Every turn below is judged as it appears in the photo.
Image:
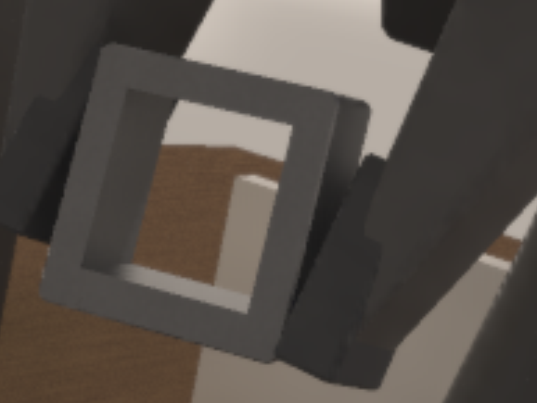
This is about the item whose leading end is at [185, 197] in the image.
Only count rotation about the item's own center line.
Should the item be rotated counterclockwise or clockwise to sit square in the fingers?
Clockwise
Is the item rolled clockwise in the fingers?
No
